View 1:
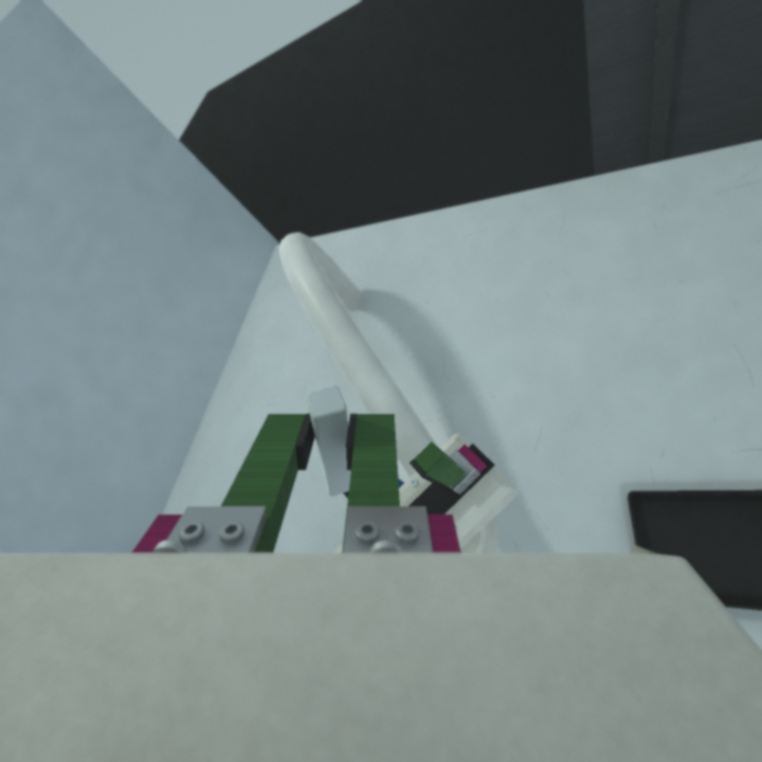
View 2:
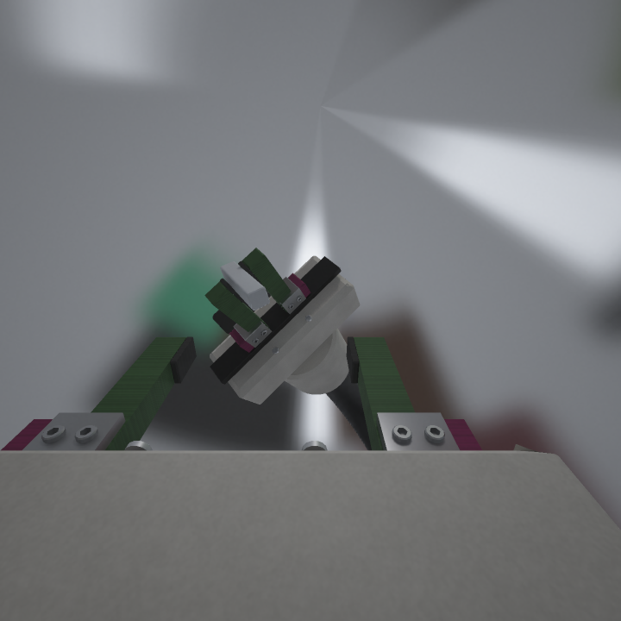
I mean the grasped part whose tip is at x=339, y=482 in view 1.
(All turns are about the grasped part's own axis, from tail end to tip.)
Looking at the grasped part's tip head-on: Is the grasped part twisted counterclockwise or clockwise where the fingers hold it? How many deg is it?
21.1 degrees clockwise
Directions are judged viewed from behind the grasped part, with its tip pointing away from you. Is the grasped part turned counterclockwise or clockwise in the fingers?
Counterclockwise
